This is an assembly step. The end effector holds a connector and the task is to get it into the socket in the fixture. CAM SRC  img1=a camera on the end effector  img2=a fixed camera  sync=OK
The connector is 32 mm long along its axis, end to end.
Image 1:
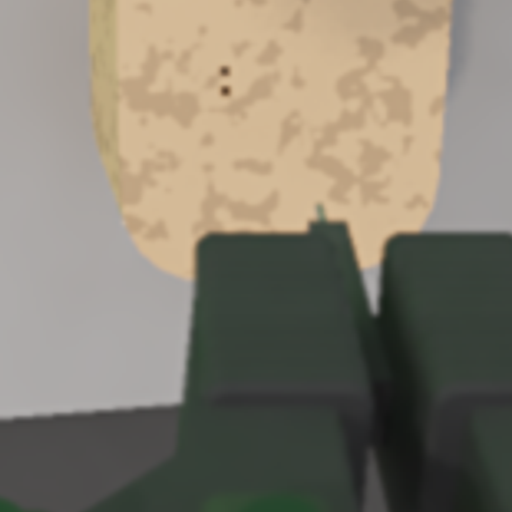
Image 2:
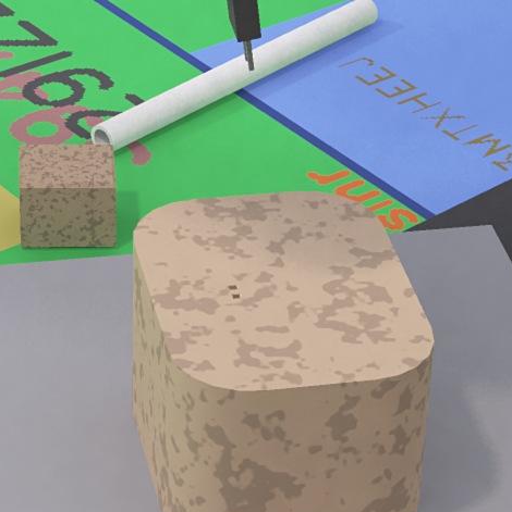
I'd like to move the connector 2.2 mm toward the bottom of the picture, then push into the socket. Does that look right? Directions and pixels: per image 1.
No. That move goes the wrong way. Tilt the connector's back end 8.8° right and 5.5° toward the top of the picture, pivoting on its leading end. Move the connector 2.2 mm toward the top of the picture. Then push it straight in.
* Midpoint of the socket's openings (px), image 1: (226, 81)
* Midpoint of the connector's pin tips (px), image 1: (317, 218)
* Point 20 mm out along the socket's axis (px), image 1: (262, 128)
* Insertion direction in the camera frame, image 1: [-0.15, -0.37, 0.92]
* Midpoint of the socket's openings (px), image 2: (234, 291)
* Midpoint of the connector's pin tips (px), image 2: (249, 64)
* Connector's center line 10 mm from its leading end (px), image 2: (242, 7)
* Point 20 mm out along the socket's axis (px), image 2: (239, 182)
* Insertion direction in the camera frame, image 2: [-0.07, 0.80, 0.60]
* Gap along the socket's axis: 41.6 mm
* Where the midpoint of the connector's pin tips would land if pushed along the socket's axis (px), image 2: (240, 299)
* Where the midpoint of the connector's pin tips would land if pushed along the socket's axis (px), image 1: (229, 98)
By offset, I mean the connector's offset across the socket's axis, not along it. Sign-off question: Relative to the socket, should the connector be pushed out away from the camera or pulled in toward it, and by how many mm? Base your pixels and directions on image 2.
Out away from the camera, 2.1 mm
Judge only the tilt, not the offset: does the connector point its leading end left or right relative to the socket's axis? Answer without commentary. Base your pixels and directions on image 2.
Right
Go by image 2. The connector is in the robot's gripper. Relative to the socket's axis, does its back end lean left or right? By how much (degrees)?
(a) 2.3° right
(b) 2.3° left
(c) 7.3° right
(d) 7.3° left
d
